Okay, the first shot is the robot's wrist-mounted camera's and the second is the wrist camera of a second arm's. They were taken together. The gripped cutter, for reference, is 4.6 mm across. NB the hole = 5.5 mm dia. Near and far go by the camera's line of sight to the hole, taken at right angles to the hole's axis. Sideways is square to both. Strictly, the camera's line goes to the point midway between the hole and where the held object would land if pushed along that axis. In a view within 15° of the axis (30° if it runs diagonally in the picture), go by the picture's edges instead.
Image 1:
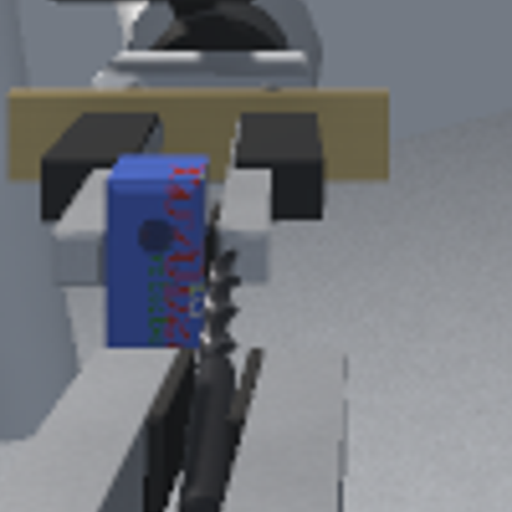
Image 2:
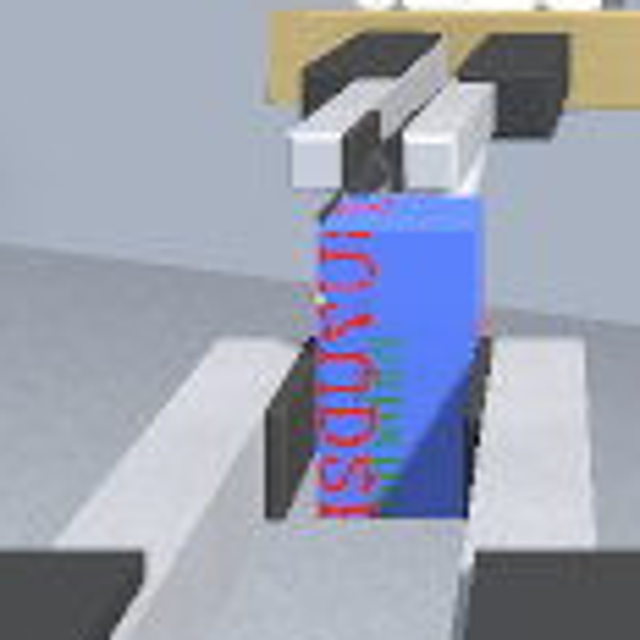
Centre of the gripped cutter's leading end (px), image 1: [226, 261]
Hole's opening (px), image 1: [155, 237]
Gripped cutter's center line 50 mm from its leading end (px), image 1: [211, 416]
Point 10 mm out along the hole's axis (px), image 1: [148, 255]
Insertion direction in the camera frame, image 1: [-0.06, -0.04, 1.00]
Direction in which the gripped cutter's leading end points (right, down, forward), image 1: [-0.07, -0.07, 0.99]
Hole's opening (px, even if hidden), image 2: [413, 272]
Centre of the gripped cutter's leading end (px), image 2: [331, 226]
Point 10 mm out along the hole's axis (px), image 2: [422, 249]
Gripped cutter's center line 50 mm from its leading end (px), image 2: [380, 165]
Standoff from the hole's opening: 17 mm
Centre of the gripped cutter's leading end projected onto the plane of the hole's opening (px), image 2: [305, 261]
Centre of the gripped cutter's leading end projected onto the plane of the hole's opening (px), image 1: [231, 229]

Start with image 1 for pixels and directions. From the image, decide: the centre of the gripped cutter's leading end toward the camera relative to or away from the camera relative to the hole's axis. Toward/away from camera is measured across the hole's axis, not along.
Toward

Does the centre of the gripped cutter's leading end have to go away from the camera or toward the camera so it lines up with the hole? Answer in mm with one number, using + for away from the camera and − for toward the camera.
+4

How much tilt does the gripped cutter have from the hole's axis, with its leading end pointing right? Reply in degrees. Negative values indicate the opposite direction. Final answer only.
-1

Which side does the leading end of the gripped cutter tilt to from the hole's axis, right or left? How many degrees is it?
Left, 1°

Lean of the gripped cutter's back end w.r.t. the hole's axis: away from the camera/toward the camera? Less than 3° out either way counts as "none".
none
